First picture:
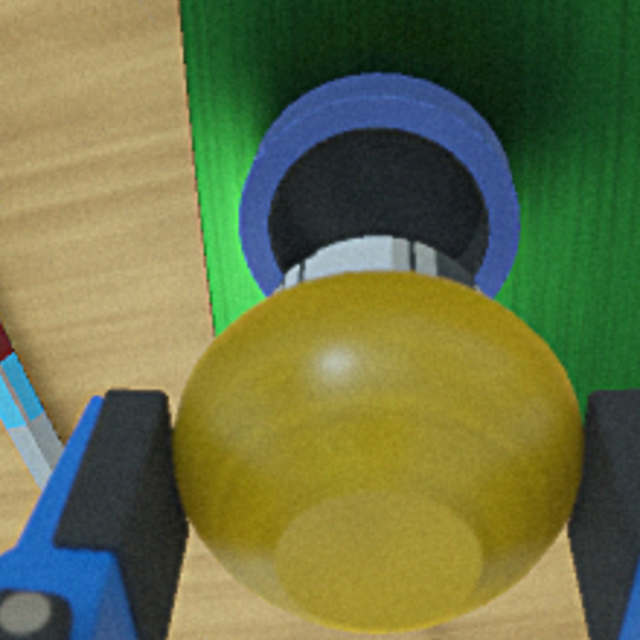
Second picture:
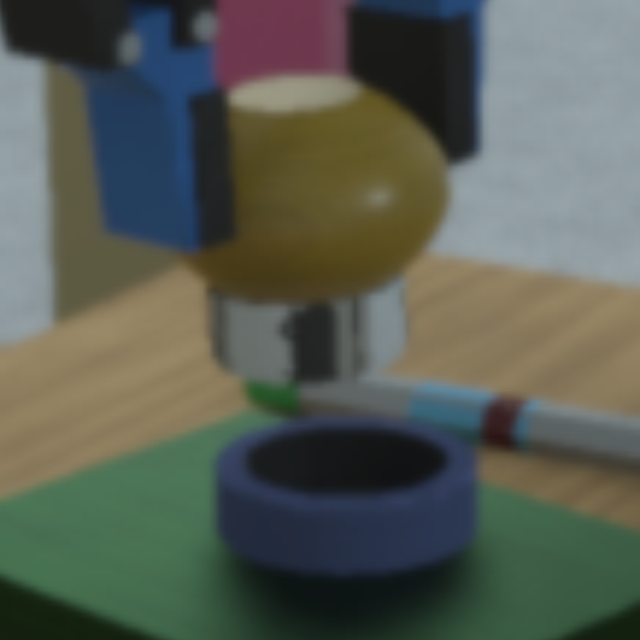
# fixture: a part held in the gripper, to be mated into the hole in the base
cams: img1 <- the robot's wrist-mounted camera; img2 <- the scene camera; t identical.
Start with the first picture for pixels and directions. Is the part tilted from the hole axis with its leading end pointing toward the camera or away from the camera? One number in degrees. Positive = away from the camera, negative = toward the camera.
-1

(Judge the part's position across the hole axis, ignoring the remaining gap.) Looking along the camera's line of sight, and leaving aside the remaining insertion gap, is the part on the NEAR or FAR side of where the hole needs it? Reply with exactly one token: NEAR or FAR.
FAR

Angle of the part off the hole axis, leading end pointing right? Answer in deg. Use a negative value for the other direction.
-2

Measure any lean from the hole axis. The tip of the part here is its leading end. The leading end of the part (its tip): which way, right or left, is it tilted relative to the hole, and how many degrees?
Left, 2°
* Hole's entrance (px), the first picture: (378, 231)
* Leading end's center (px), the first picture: (378, 333)
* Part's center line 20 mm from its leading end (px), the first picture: (378, 423)
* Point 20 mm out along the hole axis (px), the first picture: (374, 297)
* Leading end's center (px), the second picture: (309, 353)
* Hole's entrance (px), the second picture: (345, 459)
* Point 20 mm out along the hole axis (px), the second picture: (344, 343)
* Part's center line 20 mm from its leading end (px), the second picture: (302, 235)
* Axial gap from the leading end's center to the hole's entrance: 16.7 mm
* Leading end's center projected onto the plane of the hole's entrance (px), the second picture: (310, 449)
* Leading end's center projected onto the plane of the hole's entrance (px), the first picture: (381, 276)
